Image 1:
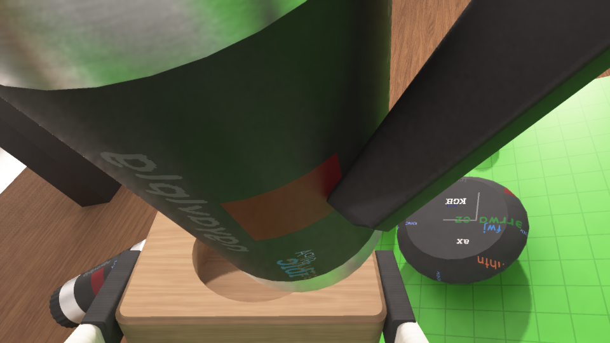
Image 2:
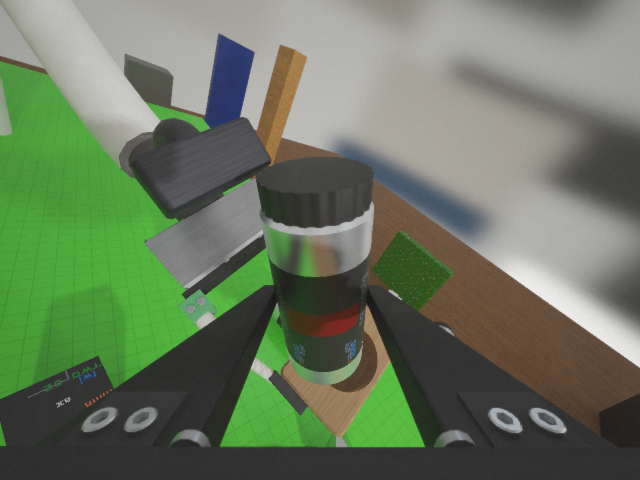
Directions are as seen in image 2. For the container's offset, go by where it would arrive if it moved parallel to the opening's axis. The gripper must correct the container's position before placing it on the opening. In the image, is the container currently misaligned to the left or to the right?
To the left
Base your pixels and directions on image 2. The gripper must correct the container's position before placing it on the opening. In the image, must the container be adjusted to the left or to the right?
To the right
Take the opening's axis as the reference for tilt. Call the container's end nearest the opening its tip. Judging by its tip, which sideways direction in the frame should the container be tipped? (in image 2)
Left
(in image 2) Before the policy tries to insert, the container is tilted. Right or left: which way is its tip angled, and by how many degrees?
Right, 10 degrees
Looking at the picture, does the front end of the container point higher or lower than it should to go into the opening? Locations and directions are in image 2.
lower
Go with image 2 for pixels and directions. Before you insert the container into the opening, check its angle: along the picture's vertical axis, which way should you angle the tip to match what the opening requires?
Up
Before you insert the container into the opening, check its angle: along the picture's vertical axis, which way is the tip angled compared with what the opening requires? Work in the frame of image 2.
Down
